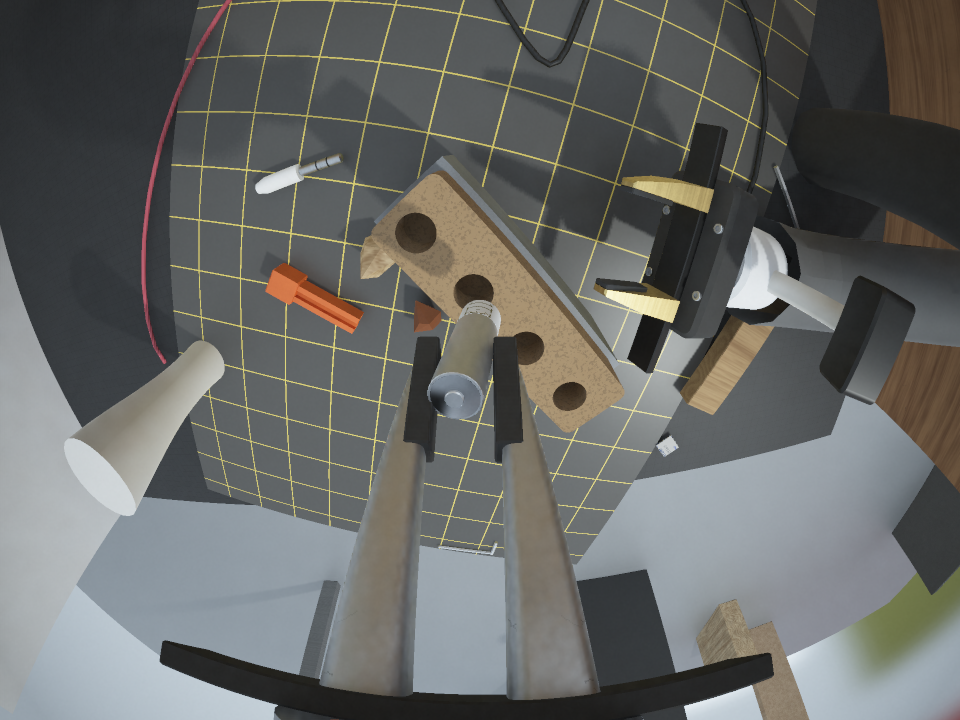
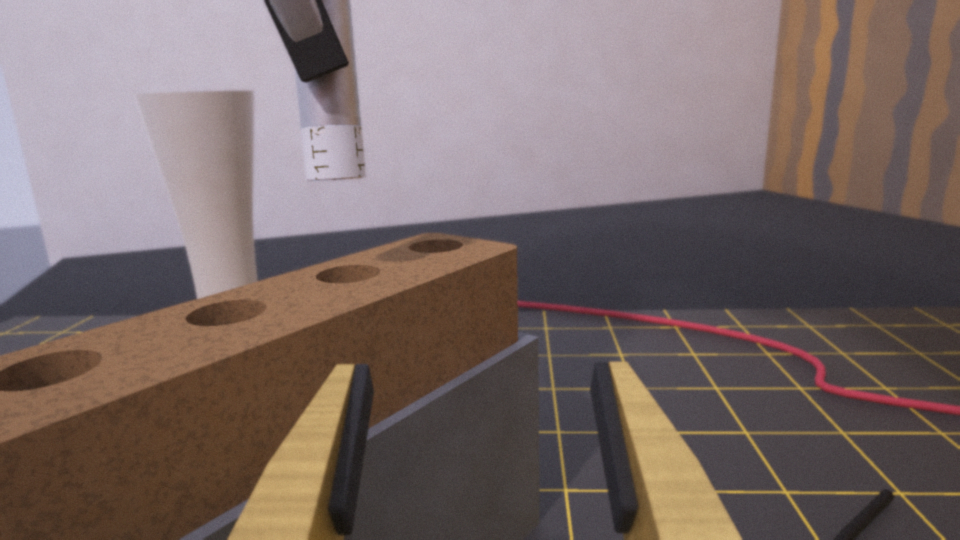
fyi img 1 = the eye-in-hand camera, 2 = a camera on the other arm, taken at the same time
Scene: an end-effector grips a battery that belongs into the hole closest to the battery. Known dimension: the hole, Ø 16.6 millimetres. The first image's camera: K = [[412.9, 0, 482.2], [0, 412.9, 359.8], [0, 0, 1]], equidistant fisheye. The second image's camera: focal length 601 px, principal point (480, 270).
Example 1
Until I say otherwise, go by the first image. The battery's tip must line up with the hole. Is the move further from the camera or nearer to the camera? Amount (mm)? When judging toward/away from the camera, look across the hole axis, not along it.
0 mm

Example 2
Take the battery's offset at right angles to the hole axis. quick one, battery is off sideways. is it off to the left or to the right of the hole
to the right

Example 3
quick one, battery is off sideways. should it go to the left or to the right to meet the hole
to the left

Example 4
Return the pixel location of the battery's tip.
(480, 318)

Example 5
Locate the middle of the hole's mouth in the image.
(473, 293)

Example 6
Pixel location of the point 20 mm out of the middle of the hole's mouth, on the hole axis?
(472, 311)

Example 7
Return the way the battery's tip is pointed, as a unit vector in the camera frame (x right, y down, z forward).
[0.13, -0.48, 0.87]

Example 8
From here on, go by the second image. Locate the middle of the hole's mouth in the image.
(348, 273)

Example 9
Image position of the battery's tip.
(336, 179)

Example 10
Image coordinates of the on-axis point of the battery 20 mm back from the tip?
(328, 95)

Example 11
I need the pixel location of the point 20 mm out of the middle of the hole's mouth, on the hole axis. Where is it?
(340, 197)

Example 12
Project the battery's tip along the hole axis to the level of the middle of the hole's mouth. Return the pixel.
(346, 277)

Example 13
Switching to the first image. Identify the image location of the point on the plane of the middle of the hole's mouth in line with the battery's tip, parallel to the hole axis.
(481, 294)

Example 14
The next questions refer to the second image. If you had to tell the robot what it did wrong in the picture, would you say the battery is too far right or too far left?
I'd say it's too far left.
